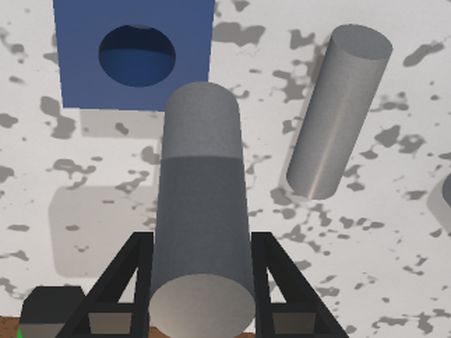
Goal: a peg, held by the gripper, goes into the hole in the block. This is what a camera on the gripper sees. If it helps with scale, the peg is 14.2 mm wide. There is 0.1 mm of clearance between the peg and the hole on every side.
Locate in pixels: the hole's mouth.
[137, 56]
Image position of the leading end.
[202, 113]
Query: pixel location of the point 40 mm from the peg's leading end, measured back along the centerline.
[202, 276]
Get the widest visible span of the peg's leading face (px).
74 px
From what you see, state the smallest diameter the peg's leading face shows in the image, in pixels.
61 px
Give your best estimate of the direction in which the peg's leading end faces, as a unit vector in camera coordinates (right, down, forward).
[0.00, -0.56, 0.83]
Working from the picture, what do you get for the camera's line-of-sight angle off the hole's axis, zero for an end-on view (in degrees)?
35.9°
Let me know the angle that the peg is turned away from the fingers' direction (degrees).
0.0°
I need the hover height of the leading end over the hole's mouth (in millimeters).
5.3 mm
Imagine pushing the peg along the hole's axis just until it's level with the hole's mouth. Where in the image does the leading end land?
[201, 95]
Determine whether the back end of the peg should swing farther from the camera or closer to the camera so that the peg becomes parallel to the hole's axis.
farther
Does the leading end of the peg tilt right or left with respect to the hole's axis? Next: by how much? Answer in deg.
right, 1.2°
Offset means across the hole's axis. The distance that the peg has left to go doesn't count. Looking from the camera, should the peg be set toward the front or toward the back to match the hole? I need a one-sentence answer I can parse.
It should be set toward the front.
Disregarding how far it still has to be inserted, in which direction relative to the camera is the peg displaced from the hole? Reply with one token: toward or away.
away
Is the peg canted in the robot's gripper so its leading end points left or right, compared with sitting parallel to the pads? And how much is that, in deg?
0.0°
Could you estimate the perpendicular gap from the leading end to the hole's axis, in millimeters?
15.3 mm
